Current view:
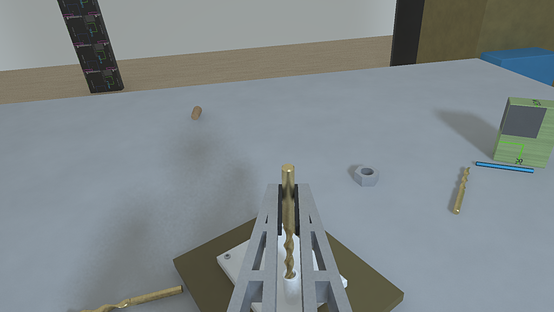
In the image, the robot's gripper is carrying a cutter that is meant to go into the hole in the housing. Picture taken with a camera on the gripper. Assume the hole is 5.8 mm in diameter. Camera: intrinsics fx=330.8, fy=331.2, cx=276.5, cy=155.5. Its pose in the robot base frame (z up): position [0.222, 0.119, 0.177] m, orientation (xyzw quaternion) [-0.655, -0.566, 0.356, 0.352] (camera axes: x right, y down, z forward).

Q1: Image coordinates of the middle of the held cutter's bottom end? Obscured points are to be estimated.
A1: (289, 277)

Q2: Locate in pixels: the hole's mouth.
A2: (290, 273)

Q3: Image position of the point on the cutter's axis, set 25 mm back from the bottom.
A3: (288, 244)

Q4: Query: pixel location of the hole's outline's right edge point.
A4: (295, 273)

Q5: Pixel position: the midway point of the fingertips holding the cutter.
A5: (288, 188)

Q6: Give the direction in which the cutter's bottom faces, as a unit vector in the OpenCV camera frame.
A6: [0.03, 0.80, 0.59]

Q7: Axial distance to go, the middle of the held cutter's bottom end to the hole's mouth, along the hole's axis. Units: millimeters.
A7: 7.4 mm

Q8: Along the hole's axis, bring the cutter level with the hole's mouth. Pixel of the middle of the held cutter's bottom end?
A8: (289, 286)

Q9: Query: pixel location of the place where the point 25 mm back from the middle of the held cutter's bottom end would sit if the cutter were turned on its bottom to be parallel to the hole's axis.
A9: (286, 240)

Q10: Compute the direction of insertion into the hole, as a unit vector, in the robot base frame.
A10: [0.00, 0.00, -1.00]

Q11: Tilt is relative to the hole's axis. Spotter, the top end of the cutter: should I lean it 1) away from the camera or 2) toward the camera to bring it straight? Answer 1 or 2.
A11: 1

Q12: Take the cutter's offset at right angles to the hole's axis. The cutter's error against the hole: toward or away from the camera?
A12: Toward

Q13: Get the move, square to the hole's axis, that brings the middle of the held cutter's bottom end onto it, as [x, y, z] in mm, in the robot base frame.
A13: [-8.1, 1.6, 0.0]

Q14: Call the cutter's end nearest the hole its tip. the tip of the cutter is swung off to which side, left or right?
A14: left

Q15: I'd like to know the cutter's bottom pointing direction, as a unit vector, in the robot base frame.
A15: [-0.12, -0.03, -0.99]

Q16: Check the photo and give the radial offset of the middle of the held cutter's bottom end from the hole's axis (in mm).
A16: 8.2
